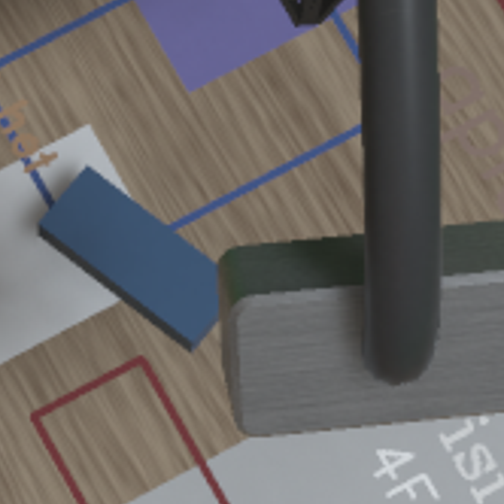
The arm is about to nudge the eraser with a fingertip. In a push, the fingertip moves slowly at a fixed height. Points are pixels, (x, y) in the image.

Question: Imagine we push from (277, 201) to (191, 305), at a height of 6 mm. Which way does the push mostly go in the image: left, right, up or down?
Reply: down

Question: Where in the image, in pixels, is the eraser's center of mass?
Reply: (139, 259)

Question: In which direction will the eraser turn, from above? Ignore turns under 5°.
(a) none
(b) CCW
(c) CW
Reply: c
